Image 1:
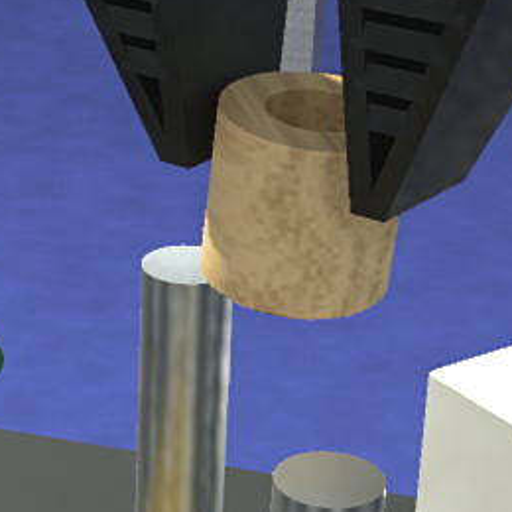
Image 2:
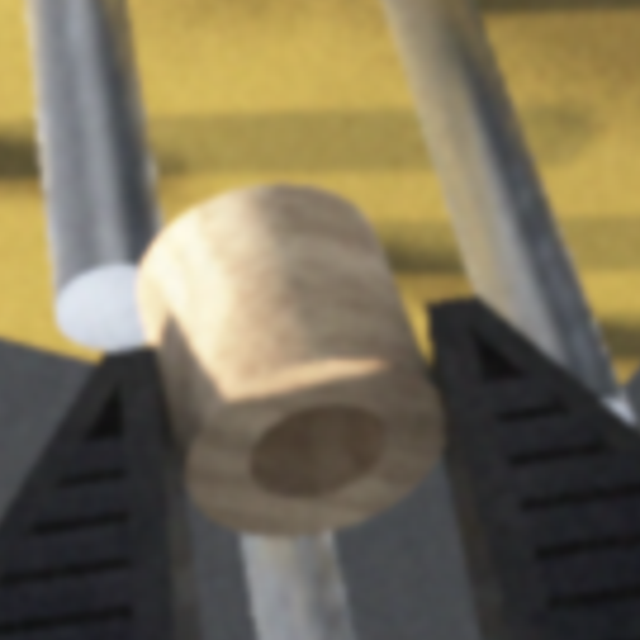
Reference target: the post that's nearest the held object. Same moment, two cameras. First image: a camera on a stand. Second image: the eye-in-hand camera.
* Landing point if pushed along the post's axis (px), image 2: (254, 258)
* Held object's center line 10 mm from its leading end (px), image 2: (291, 372)
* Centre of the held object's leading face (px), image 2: (257, 272)
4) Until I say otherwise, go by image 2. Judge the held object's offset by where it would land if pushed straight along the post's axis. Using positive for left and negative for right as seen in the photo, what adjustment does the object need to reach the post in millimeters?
+11 mm
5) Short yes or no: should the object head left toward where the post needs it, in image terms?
Yes
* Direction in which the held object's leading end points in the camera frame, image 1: [-0.08, 0.86, 0.51]
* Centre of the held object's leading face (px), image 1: (293, 274)
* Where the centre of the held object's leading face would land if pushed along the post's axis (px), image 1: (292, 287)
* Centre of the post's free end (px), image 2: (116, 308)
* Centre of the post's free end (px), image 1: (187, 264)
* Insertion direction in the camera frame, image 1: [-0.01, 0.89, 0.46]
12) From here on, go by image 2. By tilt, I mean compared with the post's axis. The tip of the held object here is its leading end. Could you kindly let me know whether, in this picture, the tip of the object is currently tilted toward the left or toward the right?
The tip is tilted toward the left.
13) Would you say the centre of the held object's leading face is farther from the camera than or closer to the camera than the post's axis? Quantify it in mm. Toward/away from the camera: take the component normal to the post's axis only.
3 mm closer
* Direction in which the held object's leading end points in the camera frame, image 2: [-0.17, -0.64, 0.75]
